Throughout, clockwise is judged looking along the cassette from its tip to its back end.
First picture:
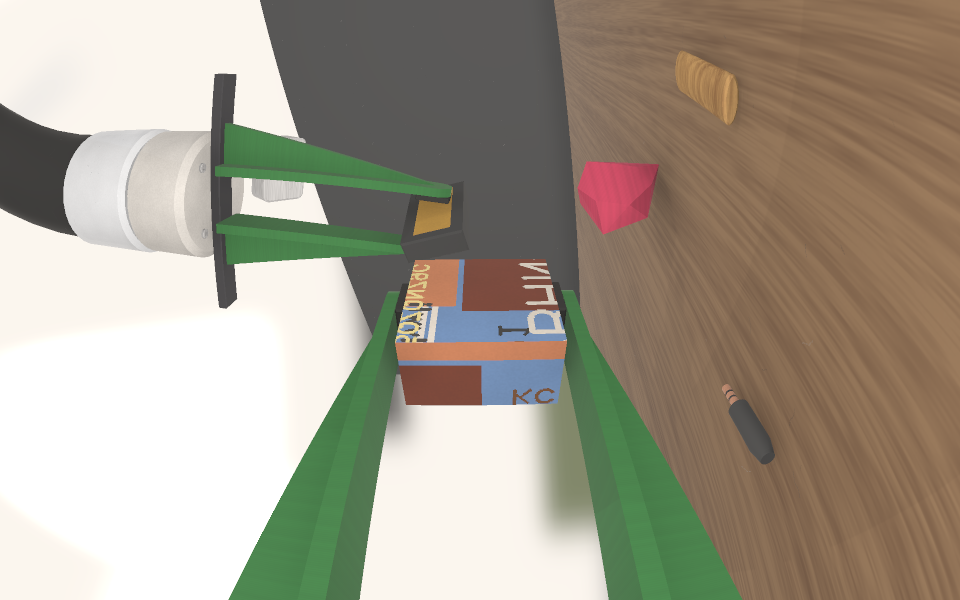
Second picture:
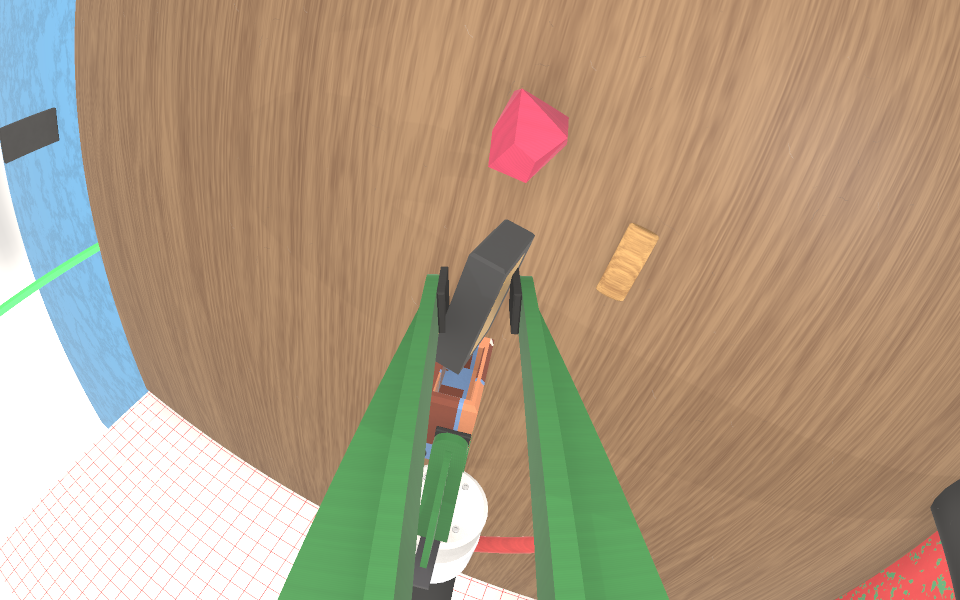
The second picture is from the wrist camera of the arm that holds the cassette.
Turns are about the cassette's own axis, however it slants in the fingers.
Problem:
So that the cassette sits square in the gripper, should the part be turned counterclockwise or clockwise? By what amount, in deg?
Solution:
Clockwise, 24°
